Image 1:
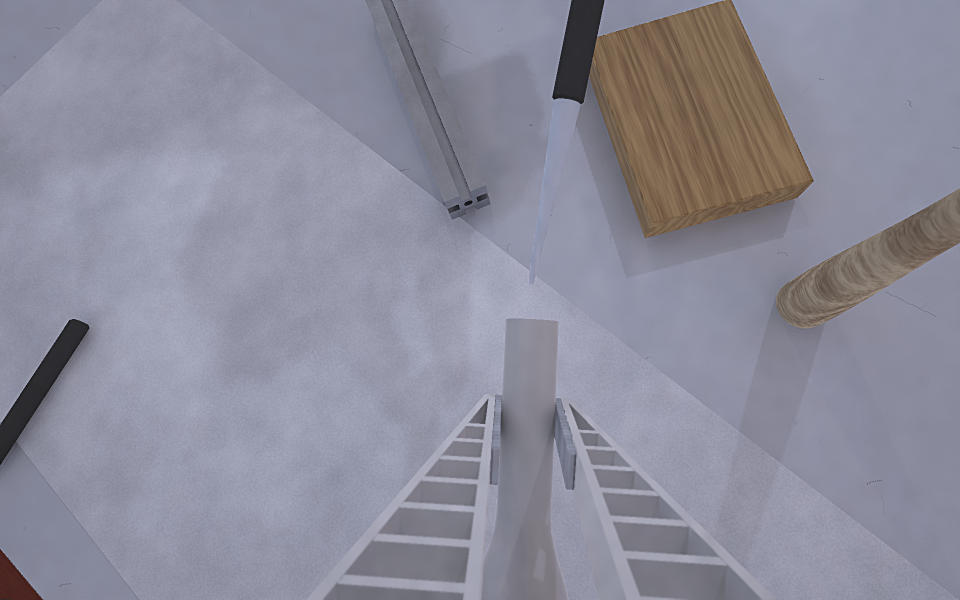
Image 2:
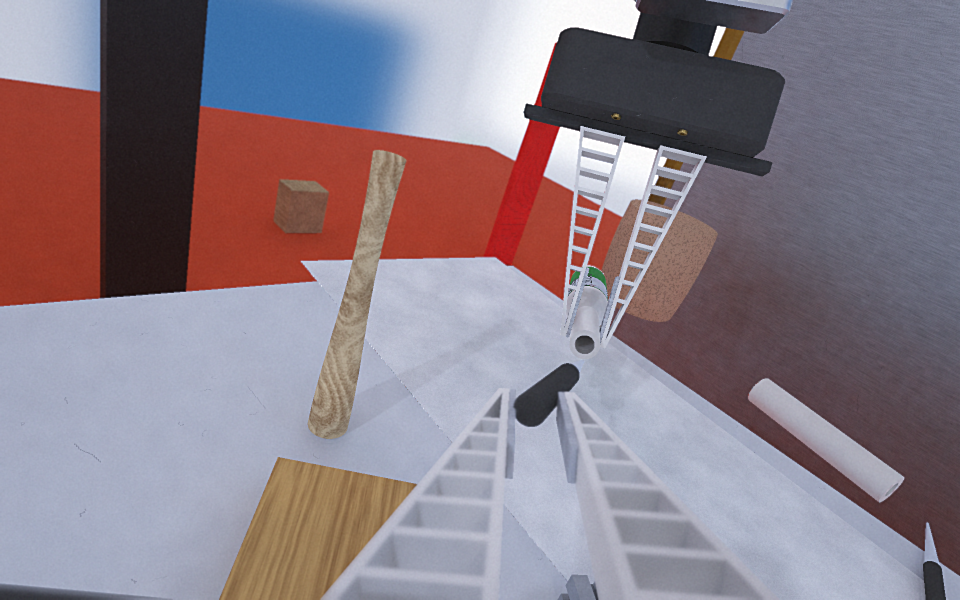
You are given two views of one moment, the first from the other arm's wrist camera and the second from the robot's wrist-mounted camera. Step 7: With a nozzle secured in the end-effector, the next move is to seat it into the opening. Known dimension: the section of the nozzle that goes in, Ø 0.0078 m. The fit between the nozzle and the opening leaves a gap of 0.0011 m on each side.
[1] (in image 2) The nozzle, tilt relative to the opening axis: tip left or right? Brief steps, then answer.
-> Tip at (582, 361)
50 mm back along its center line: (569, 373)
If it were straight, that would be at (580, 401)
The difference has a component of 12.8 px left
At about 2.57 px/mm, that's 12.8 / 2.57 = 5.0 mm
Its rear end leans asin(5.0 / 50) = 6° that way, so its tip points right
Answer: right
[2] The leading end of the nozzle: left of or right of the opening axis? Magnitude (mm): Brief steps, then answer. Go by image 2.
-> Tip at (582, 361), opening at (584, 344)
Gap along the axis ≈ 11.3 mm
Pushed straight in, it lands at (583, 353)
Its miss has a component of 0.8 px left
Scale that way ≈ 2.03 px/mm
Offset = 0.8 / 2.03 = 0.4 mm
Answer: left, 0.4 mm
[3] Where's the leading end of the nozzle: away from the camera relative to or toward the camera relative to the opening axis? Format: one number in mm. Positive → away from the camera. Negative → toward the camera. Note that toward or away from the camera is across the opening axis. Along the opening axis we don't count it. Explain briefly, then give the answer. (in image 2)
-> Image 2: tip at (582, 361), opening at (584, 344)
Image 1: tip at (530, 283), opening at (532, 320)
Let g be the gap along the axis, d the offset away from image 2's camera, and s the offset to the right in image 2
s ≈ -0.4 mm
In image 2 it looks 7.9 mm out along the axis: 0.29 g + 0.96 d = 7.9
In image 1 it looks 11.0 mm out along the axis: 1.0 g - 0.05 d + 0.02 s = 11.0
Solving: g = 11.2 mm, d = 4.8 mm
Answer: +4.8
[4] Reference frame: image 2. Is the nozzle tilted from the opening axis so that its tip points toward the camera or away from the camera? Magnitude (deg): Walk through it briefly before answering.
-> Tip at (582, 361)
50 mm back along its center line: (569, 373)
If it were straight, that would be at (580, 401)
The difference has a component of 25.4 px toward the camera
At about 2.38 px/mm, that's 25.4 / 2.38 = 10.7 mm
Its rear end leans asin(10.7 / 50) = 12° that way, so its tip points away from the camera
Answer: away, 12°
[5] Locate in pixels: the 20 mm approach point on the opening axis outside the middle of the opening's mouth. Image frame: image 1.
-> (535, 251)
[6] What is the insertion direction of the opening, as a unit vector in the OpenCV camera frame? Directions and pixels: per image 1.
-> [-0.05, 0.99, -0.09]
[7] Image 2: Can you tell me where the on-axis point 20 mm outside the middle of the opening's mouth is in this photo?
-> (583, 357)
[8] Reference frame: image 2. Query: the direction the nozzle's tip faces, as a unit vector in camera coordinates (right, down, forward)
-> [0.29, 0.01, 0.96]
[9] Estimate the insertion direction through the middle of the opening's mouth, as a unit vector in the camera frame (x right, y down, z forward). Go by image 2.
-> [0.20, -0.21, 0.96]
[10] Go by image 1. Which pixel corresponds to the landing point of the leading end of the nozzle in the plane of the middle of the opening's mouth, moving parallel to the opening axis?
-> (528, 321)
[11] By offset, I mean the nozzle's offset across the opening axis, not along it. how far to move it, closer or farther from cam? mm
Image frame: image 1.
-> closer, 4.8 mm
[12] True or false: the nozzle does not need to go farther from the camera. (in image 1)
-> True
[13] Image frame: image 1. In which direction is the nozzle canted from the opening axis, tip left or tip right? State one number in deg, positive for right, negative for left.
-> -9
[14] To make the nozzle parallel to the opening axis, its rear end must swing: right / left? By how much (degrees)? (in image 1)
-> left, 9°
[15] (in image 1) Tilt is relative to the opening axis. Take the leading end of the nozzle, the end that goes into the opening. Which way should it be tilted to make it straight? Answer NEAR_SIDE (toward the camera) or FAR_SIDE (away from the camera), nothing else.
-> NEAR_SIDE
